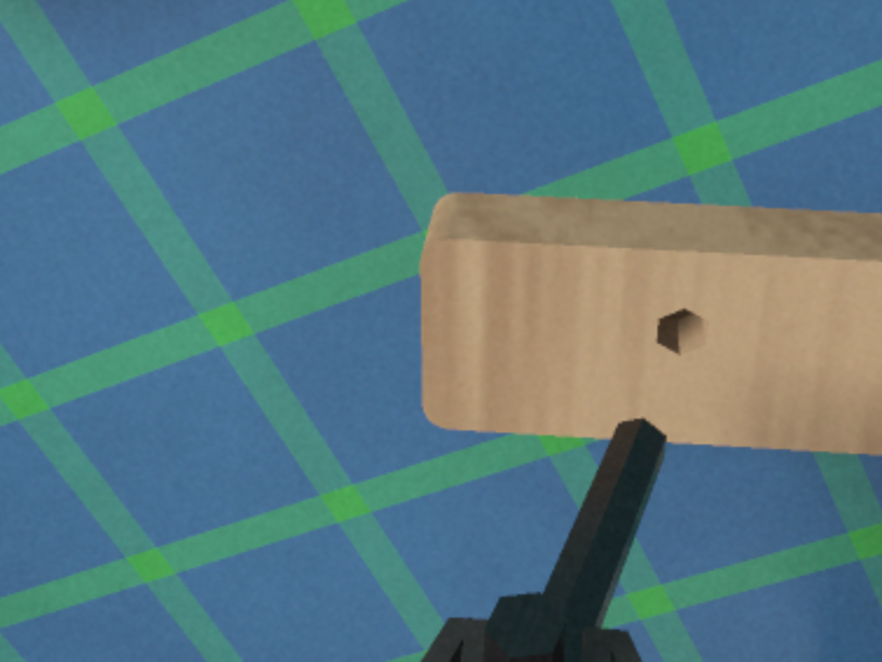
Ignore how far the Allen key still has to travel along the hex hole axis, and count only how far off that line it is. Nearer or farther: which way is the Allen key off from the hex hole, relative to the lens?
Nearer
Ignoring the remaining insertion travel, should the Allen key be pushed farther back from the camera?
Yes.
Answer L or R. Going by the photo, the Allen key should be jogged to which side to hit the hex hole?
R
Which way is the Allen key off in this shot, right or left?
It's off to the left.
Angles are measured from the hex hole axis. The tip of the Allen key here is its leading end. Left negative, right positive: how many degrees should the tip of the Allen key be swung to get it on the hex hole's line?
-17°
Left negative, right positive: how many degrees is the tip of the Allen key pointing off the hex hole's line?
17°
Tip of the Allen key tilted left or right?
Right
